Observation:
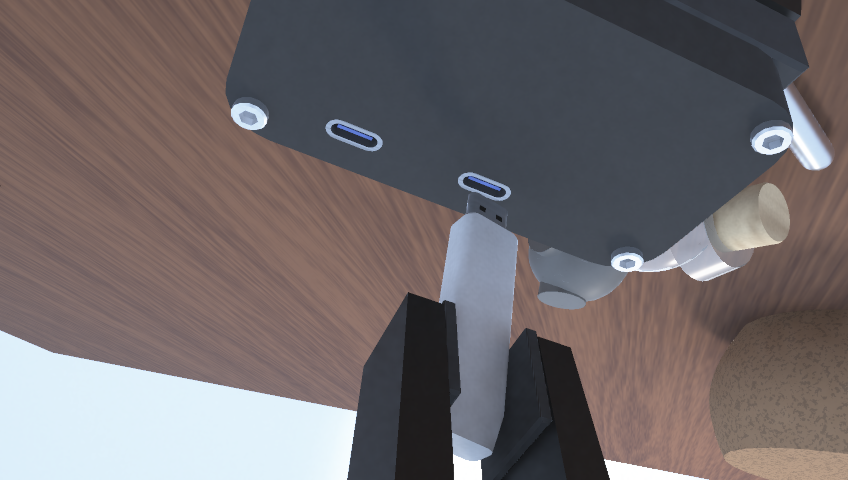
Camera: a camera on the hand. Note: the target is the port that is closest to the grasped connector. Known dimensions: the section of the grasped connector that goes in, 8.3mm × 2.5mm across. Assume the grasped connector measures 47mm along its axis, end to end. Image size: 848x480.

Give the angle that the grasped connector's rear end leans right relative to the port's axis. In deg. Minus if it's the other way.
-2.1

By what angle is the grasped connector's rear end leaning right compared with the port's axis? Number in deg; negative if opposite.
-2.1

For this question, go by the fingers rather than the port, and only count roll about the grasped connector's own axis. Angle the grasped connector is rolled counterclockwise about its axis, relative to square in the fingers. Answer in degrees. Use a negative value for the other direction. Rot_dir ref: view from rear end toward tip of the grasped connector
-9.7

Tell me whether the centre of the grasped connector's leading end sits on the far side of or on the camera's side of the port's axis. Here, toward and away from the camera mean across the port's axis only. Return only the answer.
camera's side

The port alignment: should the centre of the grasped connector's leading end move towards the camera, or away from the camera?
away

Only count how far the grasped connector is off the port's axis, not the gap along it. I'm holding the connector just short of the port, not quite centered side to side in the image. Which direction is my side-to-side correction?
Leftward.

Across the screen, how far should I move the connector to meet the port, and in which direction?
1 mm to the left

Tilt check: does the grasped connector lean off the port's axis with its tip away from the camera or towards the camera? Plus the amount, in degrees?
away, 1.8 degrees

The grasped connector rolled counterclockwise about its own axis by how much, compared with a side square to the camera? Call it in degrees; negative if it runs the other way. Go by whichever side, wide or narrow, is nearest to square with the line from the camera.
-33.2

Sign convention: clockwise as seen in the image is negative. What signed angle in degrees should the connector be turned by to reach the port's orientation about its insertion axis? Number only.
9.6

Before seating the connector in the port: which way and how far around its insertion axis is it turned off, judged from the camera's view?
clockwise 9.6°

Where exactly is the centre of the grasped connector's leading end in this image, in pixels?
(488, 203)

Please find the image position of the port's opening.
(484, 186)

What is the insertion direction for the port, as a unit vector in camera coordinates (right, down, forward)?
[0.10, -0.78, 0.62]

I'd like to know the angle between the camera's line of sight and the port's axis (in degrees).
47.5 degrees

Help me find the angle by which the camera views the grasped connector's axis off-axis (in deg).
47.0 degrees

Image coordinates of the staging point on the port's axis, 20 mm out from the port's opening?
(477, 273)

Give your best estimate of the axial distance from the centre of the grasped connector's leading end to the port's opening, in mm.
6 mm

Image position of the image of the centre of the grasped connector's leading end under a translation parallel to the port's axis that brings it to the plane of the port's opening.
(489, 180)
